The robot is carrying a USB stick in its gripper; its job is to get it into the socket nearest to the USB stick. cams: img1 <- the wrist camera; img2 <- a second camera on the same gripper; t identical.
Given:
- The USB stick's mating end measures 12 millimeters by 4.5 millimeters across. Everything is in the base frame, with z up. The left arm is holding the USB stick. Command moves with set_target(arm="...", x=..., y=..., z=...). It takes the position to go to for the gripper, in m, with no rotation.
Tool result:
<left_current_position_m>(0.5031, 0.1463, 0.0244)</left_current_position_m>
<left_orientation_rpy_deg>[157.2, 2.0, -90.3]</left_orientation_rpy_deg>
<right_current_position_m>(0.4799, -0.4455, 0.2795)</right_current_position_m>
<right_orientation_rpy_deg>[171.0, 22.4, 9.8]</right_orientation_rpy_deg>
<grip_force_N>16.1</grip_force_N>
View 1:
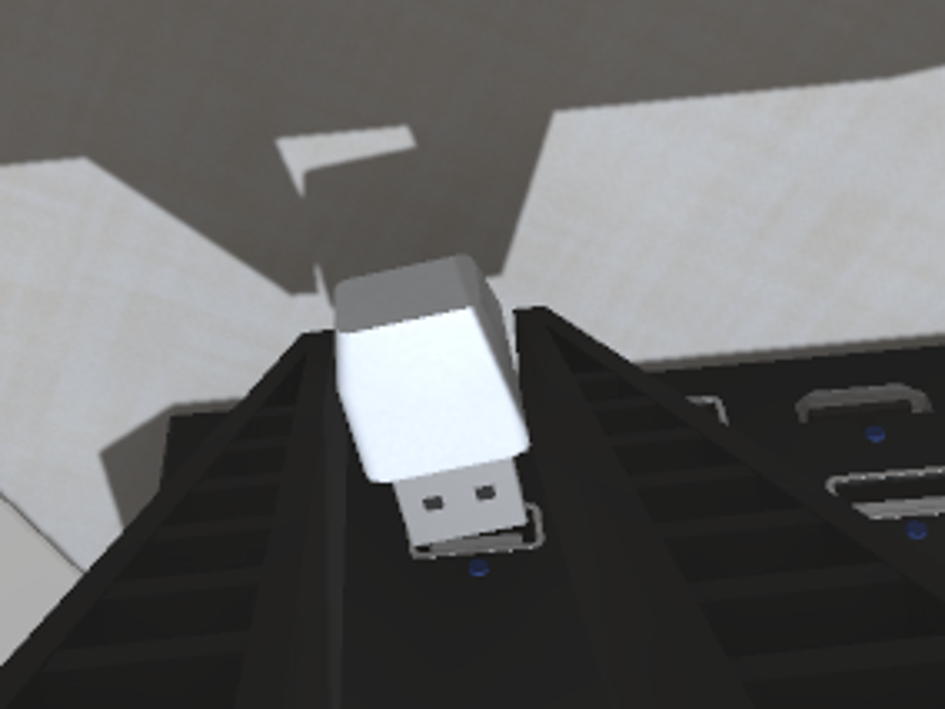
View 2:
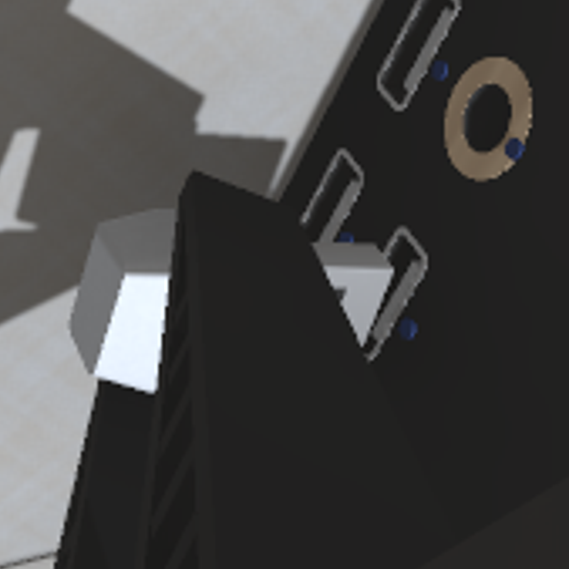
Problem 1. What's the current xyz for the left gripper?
(0.5031, 0.1463, 0.0244)
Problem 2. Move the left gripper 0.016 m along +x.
set_target(arm="left", x=0.5191, y=0.1463, z=0.0244)
